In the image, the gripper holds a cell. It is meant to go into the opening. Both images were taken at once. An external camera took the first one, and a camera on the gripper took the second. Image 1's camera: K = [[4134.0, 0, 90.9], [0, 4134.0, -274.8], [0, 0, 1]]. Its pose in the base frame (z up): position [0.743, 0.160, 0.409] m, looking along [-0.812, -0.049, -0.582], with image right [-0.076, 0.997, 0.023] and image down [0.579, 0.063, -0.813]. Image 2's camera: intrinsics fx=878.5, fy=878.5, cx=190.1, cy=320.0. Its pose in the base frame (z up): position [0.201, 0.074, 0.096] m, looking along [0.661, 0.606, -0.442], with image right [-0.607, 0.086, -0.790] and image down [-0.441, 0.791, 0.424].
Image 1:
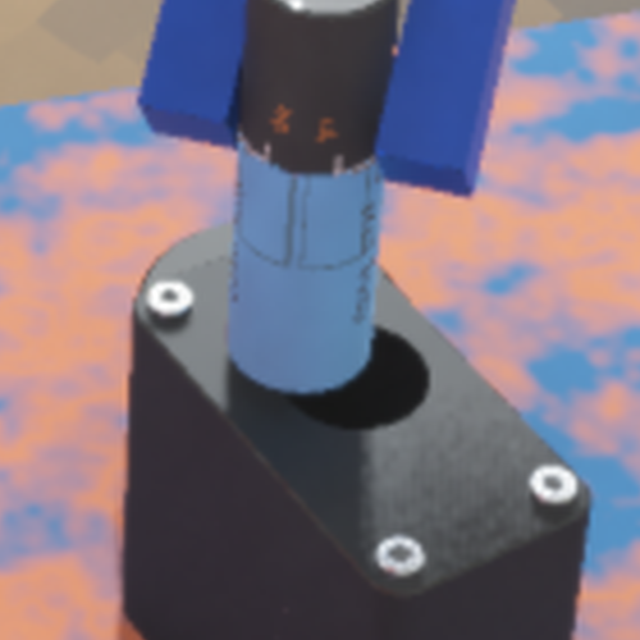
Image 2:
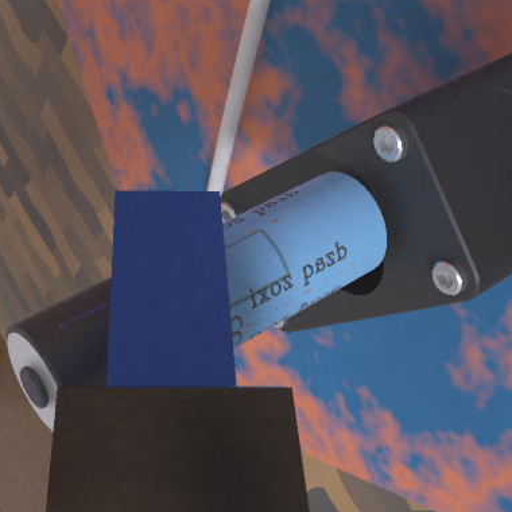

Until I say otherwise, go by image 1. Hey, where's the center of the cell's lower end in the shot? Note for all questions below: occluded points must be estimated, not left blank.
[298, 342]
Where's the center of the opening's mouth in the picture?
[354, 375]
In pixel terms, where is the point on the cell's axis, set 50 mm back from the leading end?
[317, 80]
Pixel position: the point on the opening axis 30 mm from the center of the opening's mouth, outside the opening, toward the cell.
[366, 221]
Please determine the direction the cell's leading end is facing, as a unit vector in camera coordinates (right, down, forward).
[-0.02, 0.81, 0.58]
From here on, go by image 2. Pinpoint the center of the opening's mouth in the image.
[343, 246]
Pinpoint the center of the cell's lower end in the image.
[347, 221]
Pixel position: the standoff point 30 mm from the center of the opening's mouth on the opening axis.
[230, 307]
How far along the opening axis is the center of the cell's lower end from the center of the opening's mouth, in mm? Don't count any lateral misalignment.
2.4 mm
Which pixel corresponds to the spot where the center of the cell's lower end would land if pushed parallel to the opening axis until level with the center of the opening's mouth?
[356, 217]
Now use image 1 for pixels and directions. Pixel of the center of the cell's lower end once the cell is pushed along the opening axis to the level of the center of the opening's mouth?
[297, 354]
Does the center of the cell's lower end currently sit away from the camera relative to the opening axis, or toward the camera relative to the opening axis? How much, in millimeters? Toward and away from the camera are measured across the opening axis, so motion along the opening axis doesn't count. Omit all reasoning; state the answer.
away, 3.2 mm
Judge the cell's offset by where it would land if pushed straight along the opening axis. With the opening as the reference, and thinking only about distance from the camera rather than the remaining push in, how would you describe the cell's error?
Further from the camera than the target
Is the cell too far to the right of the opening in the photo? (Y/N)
N
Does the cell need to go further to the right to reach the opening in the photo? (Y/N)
Y
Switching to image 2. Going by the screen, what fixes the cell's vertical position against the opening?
Bring it lower
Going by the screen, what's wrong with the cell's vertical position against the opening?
It's high
